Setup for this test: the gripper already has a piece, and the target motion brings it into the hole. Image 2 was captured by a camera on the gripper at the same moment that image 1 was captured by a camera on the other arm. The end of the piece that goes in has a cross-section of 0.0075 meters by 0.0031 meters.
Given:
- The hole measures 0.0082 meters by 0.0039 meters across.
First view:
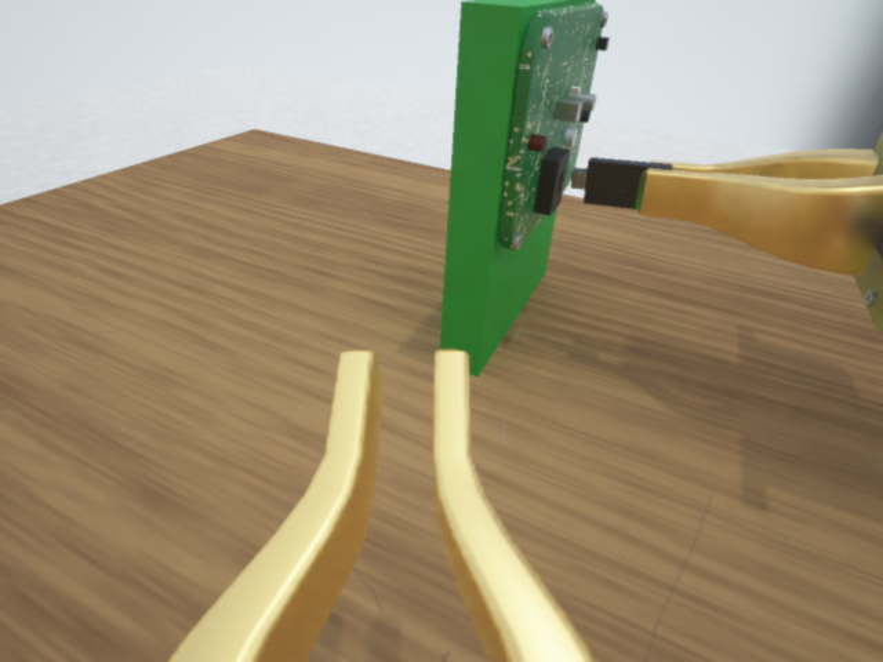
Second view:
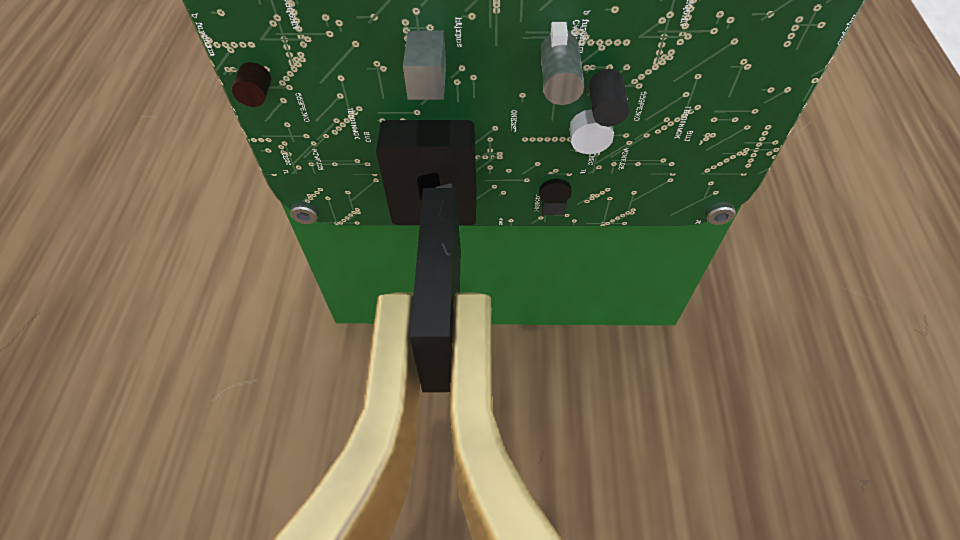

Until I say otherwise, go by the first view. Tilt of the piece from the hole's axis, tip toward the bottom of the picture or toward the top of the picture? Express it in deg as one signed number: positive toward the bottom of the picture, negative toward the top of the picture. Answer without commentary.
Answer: 5

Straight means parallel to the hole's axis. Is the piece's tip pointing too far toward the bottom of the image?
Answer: Yes

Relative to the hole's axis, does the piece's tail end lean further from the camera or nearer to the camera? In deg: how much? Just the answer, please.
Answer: 1° nearer

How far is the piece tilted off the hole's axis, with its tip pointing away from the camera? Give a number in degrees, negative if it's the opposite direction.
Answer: 1

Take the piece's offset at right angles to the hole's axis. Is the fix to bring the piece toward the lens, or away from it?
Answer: Toward the lens, 2.3 mm.

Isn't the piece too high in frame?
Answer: Yes
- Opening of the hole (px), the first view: (560, 182)
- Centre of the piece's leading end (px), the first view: (572, 179)
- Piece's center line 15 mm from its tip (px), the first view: (615, 183)
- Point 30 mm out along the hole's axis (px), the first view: (648, 199)
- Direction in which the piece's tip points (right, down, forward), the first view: [-0.91, -0.20, 0.36]
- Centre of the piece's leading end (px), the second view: (444, 199)
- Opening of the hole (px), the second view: (429, 189)
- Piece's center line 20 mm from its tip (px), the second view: (438, 295)
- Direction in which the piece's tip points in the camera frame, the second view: [0.01, -0.78, 0.62]
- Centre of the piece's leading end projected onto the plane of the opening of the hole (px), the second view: (445, 184)
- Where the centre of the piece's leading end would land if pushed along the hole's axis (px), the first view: (562, 177)

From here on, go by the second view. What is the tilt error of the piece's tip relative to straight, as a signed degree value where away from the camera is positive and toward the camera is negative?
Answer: +5°
